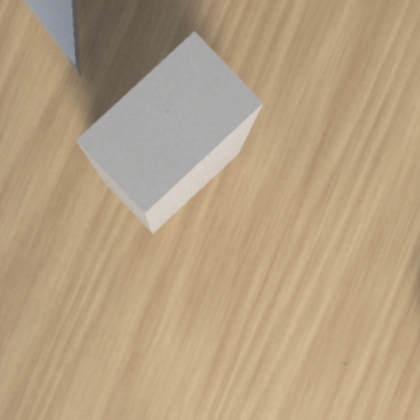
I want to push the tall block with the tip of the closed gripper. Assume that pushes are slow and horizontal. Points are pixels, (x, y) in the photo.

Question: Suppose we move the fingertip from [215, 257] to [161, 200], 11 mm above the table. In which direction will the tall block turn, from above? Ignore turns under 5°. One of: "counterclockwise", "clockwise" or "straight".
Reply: clockwise
